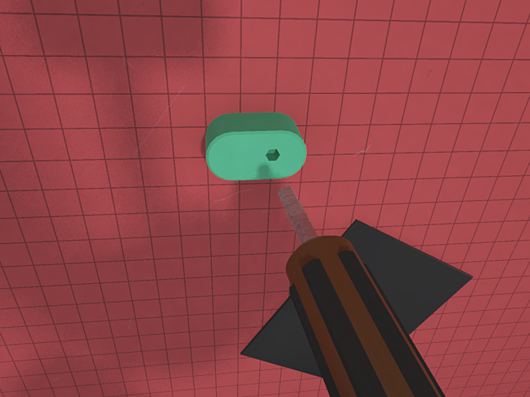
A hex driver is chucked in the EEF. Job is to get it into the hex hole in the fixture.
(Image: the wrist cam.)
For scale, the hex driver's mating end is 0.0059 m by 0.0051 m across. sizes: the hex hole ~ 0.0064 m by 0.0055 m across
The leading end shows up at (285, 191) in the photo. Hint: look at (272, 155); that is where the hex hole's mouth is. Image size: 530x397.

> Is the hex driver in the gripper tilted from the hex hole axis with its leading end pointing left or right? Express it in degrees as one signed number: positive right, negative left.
-6.3
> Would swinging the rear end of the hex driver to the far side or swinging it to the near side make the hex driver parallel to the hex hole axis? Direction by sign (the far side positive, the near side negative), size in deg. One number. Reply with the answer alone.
-8.9
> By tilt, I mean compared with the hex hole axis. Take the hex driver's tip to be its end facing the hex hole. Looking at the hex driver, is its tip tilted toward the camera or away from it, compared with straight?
toward
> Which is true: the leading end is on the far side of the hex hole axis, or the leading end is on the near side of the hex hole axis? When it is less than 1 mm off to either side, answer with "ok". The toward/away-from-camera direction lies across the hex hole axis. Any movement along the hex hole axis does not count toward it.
near side
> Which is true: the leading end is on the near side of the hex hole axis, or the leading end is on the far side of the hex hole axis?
near side
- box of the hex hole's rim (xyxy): [265, 149, 279, 160]
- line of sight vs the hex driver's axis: 43.3 deg
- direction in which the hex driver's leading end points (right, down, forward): [-0.27, -0.63, 0.73]
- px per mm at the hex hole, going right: 2.4
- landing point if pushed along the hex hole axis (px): (272, 149)
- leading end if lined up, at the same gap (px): (285, 197)
